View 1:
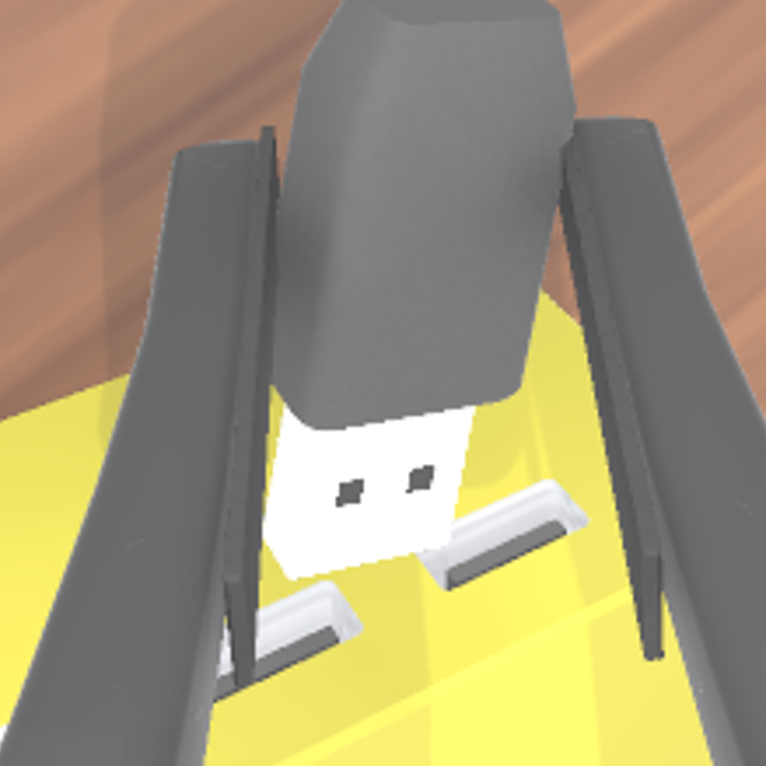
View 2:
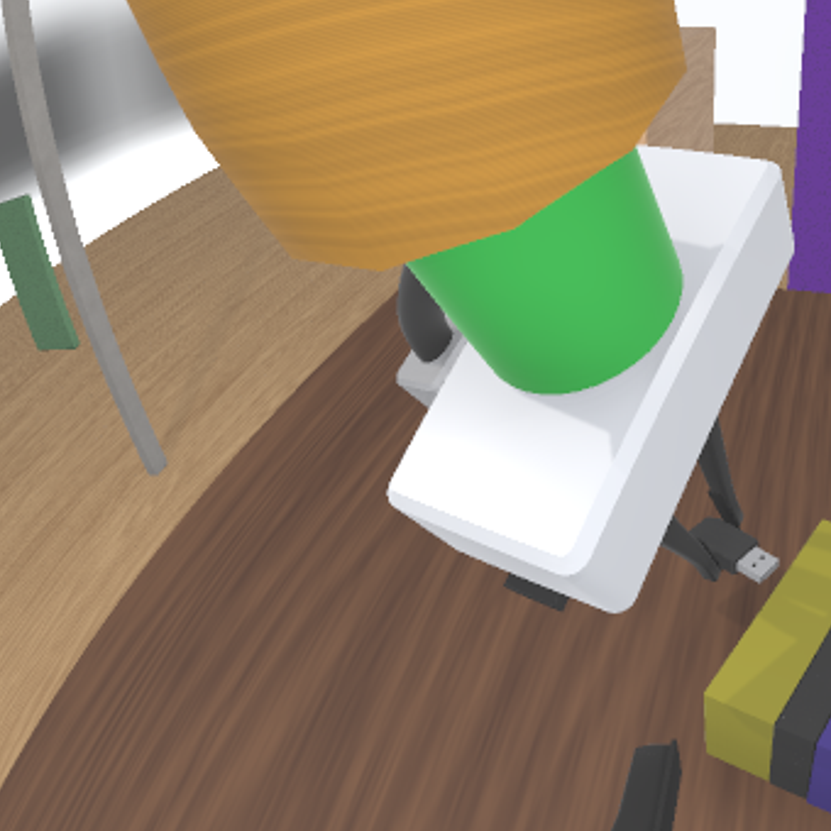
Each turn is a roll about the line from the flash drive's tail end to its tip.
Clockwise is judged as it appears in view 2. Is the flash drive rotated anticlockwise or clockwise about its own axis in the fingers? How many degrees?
28° clockwise

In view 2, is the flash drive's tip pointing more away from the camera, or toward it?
toward
